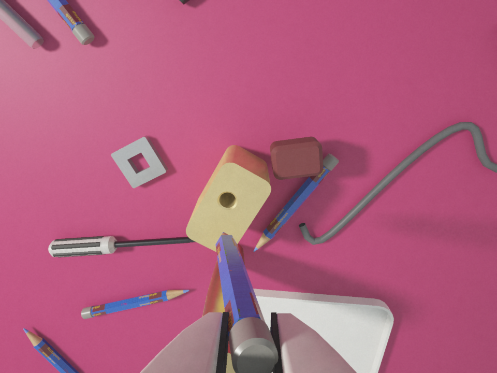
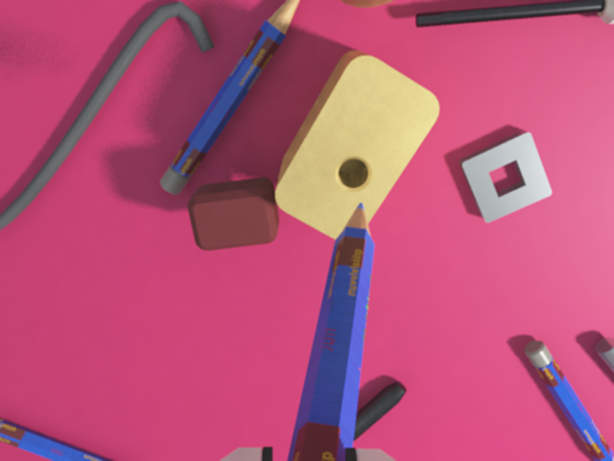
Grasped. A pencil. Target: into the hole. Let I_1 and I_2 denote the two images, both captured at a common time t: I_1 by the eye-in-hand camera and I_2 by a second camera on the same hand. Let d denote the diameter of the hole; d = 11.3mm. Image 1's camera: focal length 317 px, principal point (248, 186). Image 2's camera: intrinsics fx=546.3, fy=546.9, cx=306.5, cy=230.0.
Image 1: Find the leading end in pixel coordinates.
(223, 232)
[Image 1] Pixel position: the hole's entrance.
(227, 200)
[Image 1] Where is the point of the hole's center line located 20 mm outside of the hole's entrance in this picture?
(225, 213)
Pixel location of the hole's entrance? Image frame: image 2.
(353, 174)
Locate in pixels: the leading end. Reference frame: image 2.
(361, 204)
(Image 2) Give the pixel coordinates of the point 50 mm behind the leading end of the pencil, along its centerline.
(342, 316)
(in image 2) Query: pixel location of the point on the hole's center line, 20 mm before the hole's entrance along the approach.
(357, 189)
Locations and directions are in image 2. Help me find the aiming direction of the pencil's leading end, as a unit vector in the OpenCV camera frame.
[0.16, -0.54, 0.83]
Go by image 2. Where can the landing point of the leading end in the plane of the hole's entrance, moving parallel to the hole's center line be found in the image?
(351, 170)
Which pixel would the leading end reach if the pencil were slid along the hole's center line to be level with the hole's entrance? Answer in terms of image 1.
(228, 203)
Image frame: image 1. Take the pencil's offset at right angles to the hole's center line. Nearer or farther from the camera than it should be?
farther
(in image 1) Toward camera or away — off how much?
1.4 mm away from the camera.
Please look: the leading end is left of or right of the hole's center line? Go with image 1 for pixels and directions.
right
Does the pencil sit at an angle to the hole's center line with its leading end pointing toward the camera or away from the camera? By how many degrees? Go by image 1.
away, 14 deg
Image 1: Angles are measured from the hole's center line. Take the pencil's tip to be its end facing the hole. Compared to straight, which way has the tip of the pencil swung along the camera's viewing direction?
Away from the camera
